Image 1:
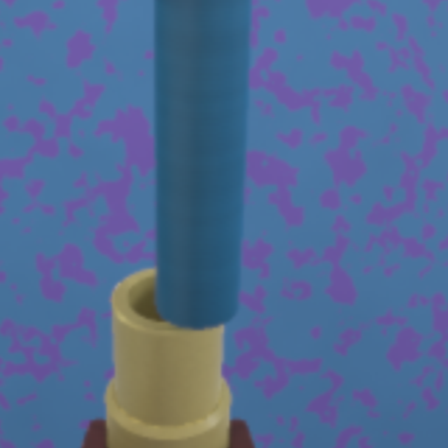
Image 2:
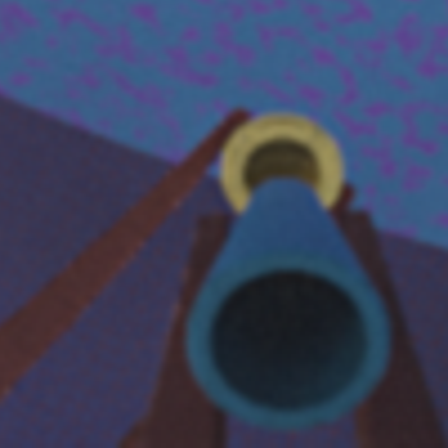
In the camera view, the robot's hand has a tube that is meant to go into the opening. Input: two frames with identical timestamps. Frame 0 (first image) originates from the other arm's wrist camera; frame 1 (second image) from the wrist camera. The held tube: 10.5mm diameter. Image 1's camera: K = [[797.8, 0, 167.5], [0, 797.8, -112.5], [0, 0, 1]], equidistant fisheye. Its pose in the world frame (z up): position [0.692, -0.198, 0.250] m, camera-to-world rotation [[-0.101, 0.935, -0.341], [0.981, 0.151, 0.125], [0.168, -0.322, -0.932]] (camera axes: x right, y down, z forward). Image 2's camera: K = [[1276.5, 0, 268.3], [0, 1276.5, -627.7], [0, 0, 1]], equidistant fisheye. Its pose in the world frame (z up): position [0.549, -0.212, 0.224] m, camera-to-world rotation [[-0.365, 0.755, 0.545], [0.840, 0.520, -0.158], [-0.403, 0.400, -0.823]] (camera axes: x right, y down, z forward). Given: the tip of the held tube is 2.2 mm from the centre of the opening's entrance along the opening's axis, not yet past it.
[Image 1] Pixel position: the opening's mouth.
(167, 297)
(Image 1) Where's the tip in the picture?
(197, 304)
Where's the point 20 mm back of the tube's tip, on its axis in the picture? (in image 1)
(200, 169)
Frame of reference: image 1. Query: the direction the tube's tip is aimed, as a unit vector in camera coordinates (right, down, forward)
[0.00, 0.99, 0.15]
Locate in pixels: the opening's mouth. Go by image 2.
(281, 174)
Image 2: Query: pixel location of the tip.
(284, 215)
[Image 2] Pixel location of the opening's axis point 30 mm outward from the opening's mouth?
(282, 182)
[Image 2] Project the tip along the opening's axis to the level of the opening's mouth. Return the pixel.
(284, 214)
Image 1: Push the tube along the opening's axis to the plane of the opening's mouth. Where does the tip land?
(197, 317)
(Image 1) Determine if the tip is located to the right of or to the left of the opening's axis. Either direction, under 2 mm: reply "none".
right
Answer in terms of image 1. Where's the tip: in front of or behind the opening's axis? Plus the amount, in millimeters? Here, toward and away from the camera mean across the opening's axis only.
4 mm in front
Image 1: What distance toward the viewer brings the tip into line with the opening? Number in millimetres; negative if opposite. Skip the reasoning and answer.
-4
